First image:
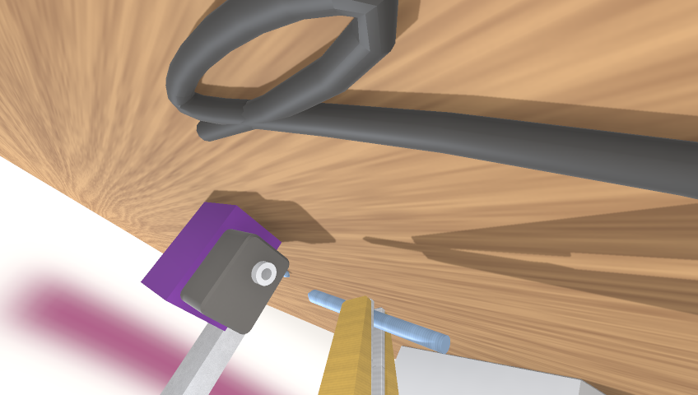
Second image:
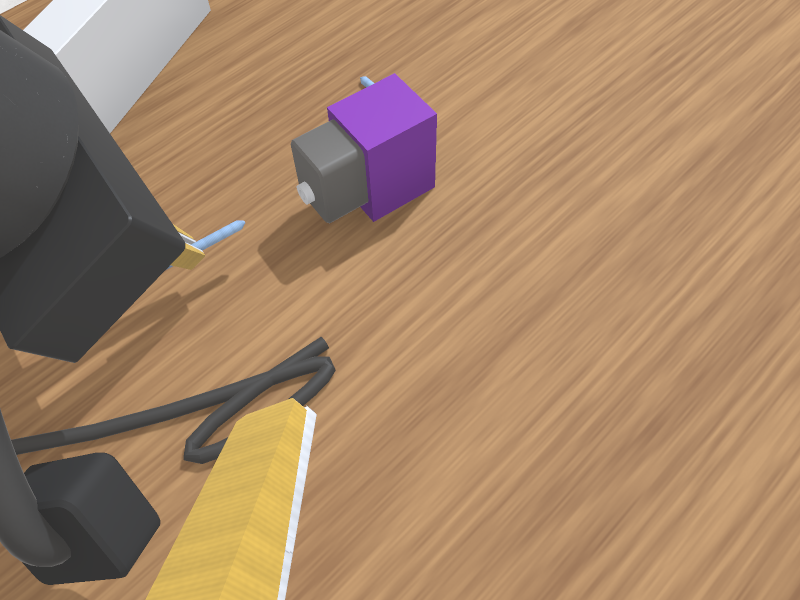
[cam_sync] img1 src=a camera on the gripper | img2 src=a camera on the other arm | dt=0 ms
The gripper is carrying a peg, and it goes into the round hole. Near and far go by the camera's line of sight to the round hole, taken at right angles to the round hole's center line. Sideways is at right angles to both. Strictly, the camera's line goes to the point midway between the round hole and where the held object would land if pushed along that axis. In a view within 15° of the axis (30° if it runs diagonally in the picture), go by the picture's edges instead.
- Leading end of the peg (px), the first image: (309, 294)
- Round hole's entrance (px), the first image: (266, 274)
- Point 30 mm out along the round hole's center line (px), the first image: (310, 289)
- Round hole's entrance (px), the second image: (302, 195)
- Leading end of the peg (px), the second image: (244, 221)
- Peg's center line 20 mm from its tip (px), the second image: (205, 243)
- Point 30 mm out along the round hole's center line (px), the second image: (245, 225)
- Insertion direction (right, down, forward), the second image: [0.82, -0.50, 0.29]
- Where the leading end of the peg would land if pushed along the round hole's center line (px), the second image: (301, 191)
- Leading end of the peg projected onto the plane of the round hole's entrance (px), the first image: (265, 278)
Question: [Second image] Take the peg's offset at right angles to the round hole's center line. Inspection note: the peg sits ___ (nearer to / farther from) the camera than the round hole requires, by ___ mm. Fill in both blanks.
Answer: Nearer to, 0.7 mm
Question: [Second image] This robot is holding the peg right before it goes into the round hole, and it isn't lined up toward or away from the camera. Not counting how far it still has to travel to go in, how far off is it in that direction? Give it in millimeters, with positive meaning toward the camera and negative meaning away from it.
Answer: +0.7 mm
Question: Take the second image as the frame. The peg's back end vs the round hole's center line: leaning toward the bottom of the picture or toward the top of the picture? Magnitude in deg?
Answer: 0°
